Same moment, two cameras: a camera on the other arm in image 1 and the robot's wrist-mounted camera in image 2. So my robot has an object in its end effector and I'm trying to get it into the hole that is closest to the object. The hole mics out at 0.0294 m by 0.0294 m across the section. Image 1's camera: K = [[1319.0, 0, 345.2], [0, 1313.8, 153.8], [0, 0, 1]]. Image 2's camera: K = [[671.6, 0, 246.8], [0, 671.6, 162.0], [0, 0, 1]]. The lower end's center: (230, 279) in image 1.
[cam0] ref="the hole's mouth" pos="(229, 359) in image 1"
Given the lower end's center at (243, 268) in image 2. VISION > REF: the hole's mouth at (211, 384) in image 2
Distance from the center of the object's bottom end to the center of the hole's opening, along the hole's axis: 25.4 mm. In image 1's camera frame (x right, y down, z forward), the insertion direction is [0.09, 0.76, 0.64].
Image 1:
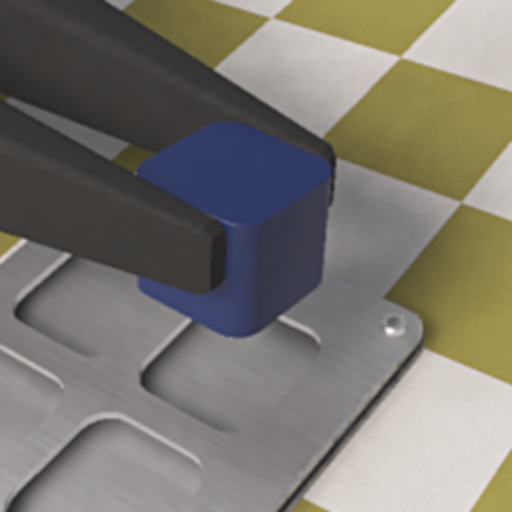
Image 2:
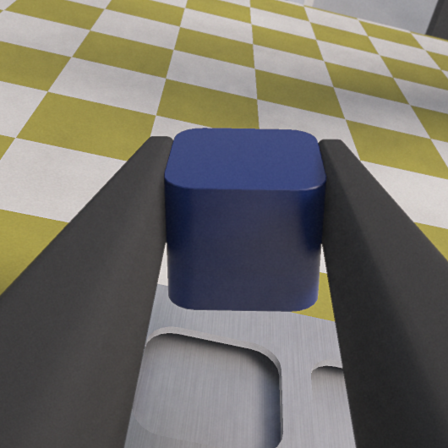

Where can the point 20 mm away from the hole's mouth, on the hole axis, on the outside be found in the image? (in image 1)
(213, 288)
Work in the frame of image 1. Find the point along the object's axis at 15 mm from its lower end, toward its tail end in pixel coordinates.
(233, 211)
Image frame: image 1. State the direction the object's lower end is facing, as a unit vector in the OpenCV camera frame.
[-0.08, 0.85, 0.52]
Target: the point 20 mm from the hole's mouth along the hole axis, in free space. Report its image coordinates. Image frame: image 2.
(235, 307)
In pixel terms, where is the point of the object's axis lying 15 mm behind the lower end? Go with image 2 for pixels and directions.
(244, 198)
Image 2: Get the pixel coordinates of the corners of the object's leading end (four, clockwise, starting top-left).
(179, 232), (308, 234), (320, 312), (164, 310)
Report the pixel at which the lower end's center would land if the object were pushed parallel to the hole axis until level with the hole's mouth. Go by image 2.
(214, 365)
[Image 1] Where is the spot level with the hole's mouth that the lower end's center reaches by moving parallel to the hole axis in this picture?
(249, 370)
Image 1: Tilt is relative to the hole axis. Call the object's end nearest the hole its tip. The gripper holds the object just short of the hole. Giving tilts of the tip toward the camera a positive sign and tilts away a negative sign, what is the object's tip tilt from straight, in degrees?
+7°
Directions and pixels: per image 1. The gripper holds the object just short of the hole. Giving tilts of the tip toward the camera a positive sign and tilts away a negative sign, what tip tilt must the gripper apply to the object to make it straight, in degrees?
-7°
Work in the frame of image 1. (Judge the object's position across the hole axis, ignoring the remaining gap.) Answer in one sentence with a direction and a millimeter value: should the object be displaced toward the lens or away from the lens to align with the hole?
It should be displaced 4.1 mm away from the lens.
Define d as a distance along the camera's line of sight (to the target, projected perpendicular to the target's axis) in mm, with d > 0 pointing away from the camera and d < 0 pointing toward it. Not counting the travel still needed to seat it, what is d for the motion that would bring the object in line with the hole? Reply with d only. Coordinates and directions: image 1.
4.1
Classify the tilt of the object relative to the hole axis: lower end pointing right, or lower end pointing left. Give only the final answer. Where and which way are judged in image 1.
Left
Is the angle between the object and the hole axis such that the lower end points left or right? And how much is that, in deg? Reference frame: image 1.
12° left
